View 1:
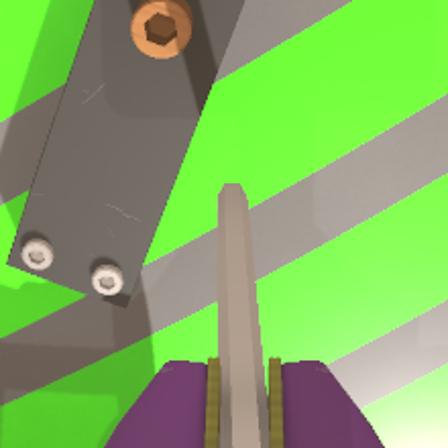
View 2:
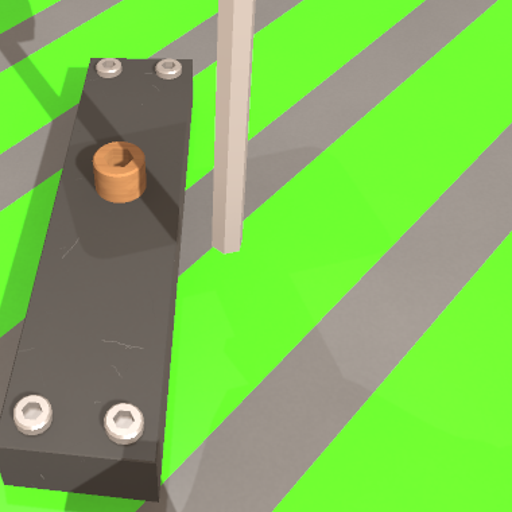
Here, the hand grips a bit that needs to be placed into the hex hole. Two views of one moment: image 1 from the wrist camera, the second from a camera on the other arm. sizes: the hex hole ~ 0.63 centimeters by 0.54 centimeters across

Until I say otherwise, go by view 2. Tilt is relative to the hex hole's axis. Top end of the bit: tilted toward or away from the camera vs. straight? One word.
away
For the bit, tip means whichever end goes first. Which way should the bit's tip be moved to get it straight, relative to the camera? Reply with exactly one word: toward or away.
away
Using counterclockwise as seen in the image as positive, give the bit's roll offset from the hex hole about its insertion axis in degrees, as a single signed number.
20
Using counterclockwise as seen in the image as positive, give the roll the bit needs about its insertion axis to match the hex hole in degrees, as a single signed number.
-20
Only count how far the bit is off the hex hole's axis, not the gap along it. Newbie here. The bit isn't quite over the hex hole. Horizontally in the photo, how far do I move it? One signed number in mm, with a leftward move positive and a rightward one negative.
+19.6 mm
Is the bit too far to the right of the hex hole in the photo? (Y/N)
Y
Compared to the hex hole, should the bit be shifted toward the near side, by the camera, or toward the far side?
Toward the far side, 25.9 mm.
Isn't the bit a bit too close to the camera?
Yes
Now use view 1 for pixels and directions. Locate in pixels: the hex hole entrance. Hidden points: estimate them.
(160, 29)
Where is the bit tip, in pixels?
(232, 195)
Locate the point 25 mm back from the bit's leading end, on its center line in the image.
(234, 250)
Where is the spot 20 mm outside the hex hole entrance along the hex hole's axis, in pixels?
(149, 59)
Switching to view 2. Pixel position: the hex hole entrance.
(118, 157)
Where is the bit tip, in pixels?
(226, 244)
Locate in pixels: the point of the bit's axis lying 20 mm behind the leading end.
(230, 154)
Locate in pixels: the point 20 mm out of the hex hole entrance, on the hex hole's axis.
(111, 78)
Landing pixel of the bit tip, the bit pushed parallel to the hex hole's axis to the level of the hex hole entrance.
(226, 253)
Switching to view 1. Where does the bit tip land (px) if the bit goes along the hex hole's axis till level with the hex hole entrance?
(232, 190)
